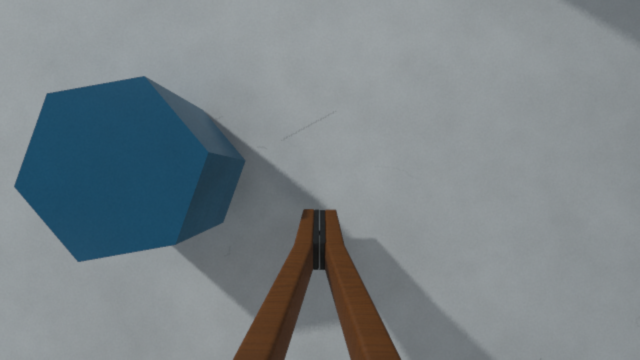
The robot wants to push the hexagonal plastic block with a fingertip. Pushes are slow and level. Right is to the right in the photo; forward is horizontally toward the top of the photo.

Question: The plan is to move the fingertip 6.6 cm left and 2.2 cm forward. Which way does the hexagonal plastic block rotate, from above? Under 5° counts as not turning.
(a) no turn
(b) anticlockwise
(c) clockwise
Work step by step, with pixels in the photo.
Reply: The push goes from (319, 222) to (172, 174).
In the photo, it goes mostly left.
The center of mass is at (152, 171). Projected to the push's height, it's at (167, 171).
The push's line passes through the center of mass.
Pushing left, through the center of mass, slides it with almost no turn.
Answer: a
